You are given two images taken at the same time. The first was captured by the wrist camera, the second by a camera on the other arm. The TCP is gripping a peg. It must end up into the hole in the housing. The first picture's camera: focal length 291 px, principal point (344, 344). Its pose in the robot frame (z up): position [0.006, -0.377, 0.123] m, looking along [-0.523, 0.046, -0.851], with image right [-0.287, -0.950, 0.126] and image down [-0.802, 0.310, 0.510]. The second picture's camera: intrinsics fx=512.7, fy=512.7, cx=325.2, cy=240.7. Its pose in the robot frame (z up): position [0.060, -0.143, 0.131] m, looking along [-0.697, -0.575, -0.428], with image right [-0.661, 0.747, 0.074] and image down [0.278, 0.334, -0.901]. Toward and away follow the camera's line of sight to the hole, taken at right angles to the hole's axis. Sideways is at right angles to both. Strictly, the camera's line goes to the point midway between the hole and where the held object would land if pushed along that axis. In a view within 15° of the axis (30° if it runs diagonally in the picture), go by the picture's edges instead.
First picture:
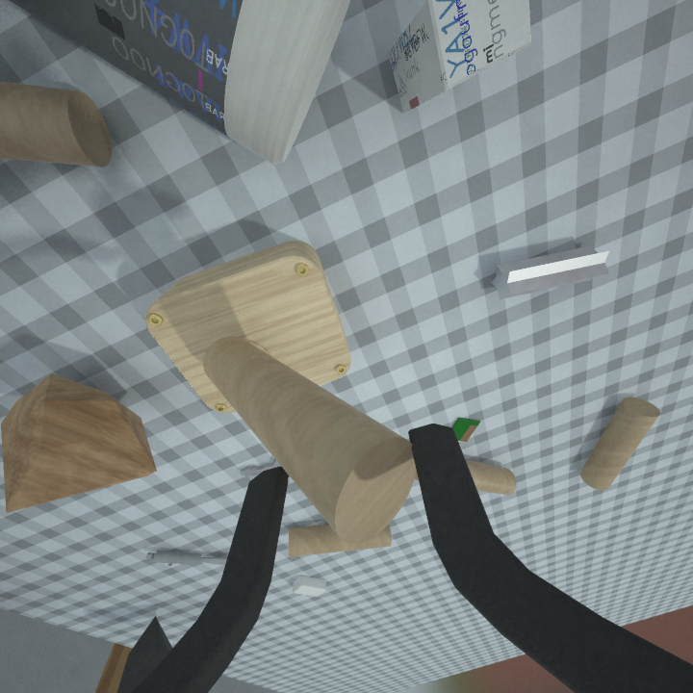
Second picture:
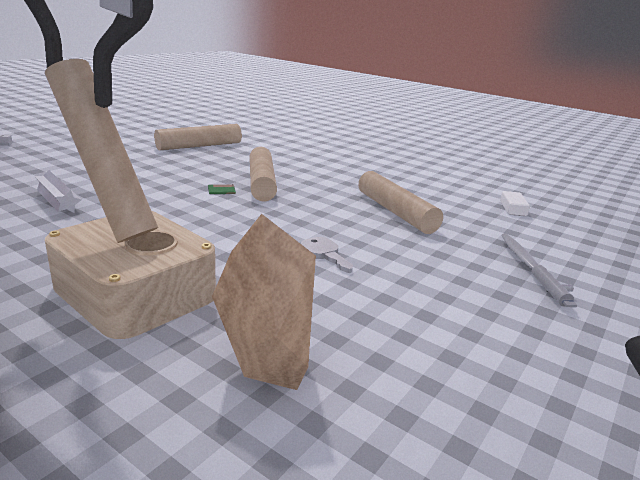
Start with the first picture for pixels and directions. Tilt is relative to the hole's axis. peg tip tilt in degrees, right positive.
-23
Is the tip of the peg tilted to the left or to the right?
The tip is tilted to the left.
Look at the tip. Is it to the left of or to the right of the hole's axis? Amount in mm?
Left, 4.7 mm
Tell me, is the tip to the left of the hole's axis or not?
Yes
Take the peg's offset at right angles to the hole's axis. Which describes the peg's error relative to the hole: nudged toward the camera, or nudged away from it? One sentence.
It's nudged toward the camera.
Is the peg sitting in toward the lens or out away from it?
in
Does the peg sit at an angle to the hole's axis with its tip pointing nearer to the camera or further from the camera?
Further
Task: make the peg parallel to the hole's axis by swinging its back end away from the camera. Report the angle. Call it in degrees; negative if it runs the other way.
25
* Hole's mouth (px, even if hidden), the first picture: (242, 365)
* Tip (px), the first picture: (230, 361)
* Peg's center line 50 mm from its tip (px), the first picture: (300, 421)
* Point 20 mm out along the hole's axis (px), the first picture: (232, 401)
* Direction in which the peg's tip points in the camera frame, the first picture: [-0.61, -0.23, 0.76]
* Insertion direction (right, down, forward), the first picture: [-0.13, -0.51, 0.85]
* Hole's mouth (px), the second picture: (151, 241)
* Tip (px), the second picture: (138, 235)
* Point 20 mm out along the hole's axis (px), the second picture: (147, 199)
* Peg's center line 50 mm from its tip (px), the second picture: (91, 126)
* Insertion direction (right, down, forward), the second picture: [-0.07, 0.90, 0.43]
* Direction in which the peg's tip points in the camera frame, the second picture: [0.37, 0.93, 0.07]
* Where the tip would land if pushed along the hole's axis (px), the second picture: (139, 245)
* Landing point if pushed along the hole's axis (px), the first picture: (233, 353)
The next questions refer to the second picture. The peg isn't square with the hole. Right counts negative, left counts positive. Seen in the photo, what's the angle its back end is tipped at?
17°
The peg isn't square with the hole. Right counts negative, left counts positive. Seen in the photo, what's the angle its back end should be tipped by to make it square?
-17°
